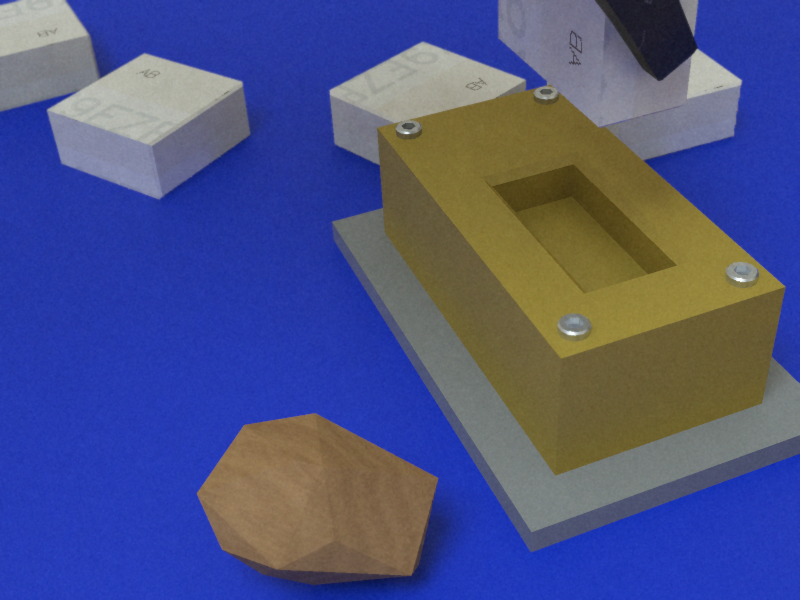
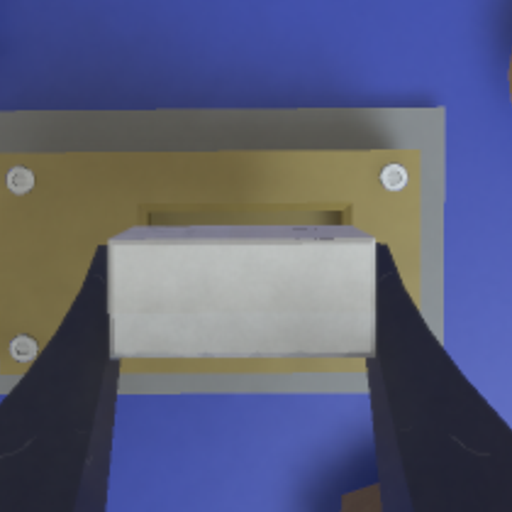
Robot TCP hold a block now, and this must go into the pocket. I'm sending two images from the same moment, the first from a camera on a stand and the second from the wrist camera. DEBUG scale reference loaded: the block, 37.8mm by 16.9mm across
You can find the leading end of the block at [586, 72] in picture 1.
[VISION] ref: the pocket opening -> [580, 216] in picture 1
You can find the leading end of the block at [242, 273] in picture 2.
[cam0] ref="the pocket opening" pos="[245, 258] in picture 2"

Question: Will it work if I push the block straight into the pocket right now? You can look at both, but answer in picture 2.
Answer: Yes. It's lined up and straight, so slide it straight in.
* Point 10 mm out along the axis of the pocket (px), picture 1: [582, 173]
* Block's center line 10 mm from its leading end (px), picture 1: [589, 21]
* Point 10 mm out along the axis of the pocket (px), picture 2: [245, 263]
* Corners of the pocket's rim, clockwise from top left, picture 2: [146, 212], [343, 211], [343, 305], [147, 306]
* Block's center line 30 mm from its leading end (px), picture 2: [242, 292]
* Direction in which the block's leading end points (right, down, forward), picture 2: [0.02, -0.07, 1.00]
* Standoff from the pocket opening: 31 mm
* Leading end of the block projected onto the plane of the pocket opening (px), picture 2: [242, 259]
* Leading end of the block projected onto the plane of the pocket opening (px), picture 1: [578, 215]
